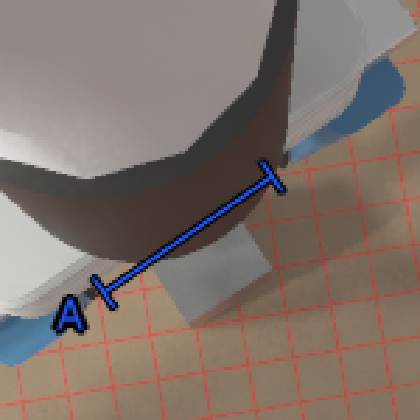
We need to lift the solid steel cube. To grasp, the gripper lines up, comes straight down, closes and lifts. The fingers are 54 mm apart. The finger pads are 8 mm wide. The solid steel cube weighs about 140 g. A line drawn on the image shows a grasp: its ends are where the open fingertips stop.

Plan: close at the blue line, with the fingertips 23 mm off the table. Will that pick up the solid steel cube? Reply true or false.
true
